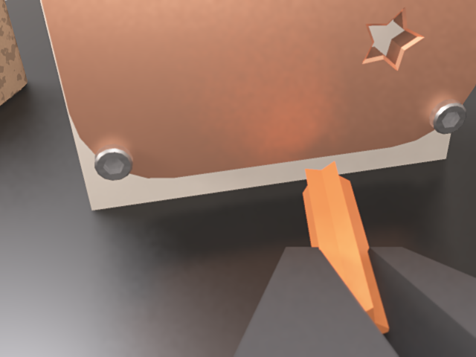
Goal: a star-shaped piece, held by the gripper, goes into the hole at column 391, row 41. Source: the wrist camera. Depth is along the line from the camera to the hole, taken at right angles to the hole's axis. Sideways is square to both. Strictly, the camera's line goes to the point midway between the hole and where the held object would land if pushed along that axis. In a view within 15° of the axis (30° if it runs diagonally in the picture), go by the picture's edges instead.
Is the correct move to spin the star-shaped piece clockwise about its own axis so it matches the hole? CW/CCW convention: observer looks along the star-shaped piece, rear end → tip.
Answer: No
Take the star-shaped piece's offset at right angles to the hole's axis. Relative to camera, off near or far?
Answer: Far
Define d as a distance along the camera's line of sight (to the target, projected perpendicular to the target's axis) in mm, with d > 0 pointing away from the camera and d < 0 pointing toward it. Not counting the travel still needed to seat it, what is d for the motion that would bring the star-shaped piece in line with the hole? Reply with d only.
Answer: -11.1
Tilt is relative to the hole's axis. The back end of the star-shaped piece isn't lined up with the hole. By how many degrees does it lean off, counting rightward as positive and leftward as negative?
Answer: -8.5°
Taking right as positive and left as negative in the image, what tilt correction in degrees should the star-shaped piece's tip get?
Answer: -8.5°
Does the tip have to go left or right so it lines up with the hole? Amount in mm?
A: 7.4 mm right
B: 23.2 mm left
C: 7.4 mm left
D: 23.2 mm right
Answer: D
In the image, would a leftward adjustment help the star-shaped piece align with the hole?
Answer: No
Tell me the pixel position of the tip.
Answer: (324, 181)
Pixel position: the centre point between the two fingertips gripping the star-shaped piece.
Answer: (341, 272)
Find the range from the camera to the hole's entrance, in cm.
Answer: 10.1 cm
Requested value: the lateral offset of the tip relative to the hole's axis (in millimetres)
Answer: 25.7
